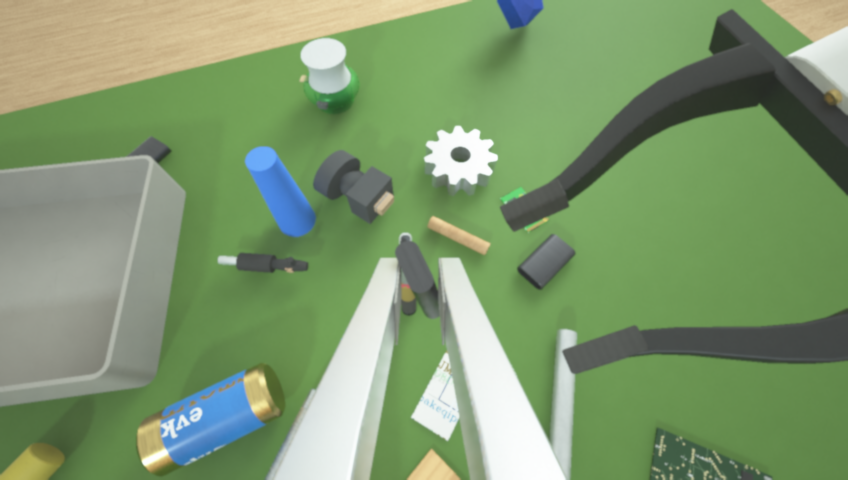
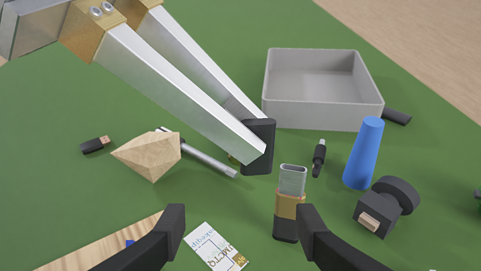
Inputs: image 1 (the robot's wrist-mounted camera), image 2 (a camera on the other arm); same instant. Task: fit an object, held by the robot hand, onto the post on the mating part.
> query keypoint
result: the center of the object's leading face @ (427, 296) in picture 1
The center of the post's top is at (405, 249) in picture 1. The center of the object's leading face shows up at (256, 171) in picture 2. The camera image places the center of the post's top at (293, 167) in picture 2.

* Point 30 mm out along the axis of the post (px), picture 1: (402, 217)
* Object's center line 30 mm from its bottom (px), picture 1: (416, 270)
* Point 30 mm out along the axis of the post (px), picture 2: (298, 129)
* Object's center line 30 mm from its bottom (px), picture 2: (258, 128)
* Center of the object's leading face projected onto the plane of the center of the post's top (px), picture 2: (256, 172)
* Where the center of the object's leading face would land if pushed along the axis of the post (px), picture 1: (427, 297)
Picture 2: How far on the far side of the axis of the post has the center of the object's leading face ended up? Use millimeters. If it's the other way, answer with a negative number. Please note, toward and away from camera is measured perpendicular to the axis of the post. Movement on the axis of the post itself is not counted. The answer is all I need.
-7.0
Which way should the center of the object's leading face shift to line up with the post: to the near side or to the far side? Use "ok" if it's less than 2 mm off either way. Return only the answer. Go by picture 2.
Far side
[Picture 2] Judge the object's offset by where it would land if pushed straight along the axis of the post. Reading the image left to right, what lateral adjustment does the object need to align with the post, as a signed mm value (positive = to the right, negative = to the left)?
+23.3 mm
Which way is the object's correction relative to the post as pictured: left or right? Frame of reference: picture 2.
Right
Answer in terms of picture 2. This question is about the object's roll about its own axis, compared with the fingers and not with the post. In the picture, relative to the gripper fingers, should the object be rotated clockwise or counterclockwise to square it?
It should be rotated clockwise.
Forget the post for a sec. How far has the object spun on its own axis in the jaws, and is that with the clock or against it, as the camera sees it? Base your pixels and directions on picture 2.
23.8 degrees against the clock
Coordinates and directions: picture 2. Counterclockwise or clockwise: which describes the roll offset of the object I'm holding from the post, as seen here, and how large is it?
Counterclockwise, 24.1°.
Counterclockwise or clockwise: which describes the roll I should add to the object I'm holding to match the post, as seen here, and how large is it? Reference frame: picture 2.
Clockwise, 24.1°.
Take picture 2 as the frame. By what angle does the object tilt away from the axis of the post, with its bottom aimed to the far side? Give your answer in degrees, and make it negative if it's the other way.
-8.7
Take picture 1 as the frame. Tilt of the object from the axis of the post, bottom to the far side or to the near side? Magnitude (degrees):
Near side, 0.3°
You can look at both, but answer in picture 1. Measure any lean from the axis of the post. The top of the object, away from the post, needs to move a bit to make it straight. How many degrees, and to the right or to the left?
8.8° to the right
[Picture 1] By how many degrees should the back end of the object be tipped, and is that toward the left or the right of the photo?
8.8°, toward the right.
